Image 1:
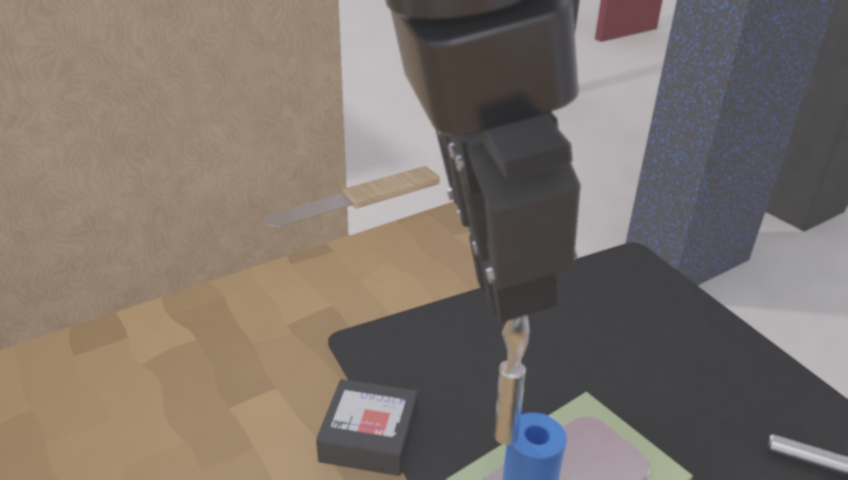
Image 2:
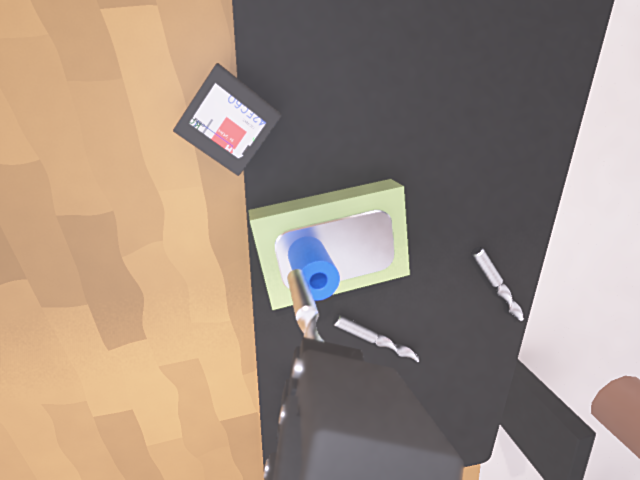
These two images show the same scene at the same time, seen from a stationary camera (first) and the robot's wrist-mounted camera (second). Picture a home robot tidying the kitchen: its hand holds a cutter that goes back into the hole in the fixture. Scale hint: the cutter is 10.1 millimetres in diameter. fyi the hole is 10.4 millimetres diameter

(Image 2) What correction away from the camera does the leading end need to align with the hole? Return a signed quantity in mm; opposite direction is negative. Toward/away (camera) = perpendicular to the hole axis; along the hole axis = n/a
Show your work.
Image 2: leading end at [296, 276], hole at [318, 281]
Image 1: leading end at [506, 436], hole at [537, 434]
Let g be the gap along the axis, d the offset away from image 2's camera, and s the offset to the right in image 2
s ≈ -10.6 mm
In image 2 it looks -7.4 mm out along the axis: 0.51 g + 0.86 d + 0.04 s = -7.4
In image 1 it looks -3.6 mm out along the axis: 0.67 g - 0.37 d + 0.64 s = -3.6
Solving: g = 0.2 mm, d = -8.2 mm
=> 8.2
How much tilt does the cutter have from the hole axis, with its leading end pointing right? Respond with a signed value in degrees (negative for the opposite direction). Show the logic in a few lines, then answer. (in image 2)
Leading end at [296, 276]
50 mm back along its center line: [311, 330]
If it were straight, that would be at [314, 330]
The difference has a component of 2.5 px left
At about 2.39 px/mm, that's 2.5 / 2.39 = 1.0 mm
Its rear end leans asin(1.0 / 50) = 1° that way, so its leading end points right
=> 1
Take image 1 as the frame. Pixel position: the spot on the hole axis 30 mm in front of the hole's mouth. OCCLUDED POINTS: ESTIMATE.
[545, 382]
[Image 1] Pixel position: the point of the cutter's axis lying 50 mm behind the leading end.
[514, 347]
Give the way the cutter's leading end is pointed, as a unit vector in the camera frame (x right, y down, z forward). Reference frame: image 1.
[0.00, 0.83, 0.56]
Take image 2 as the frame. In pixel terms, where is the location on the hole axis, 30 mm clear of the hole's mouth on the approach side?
[331, 310]
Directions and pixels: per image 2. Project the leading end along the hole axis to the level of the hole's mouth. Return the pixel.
[296, 276]
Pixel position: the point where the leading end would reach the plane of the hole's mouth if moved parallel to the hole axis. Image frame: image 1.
[506, 437]
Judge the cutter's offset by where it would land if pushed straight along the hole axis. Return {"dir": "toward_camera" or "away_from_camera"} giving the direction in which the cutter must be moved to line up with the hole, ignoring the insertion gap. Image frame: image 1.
{"dir": "away_from_camera"}
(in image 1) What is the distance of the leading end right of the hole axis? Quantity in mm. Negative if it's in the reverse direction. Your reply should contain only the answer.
-12.6
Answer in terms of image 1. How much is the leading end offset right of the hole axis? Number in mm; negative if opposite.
-12.6
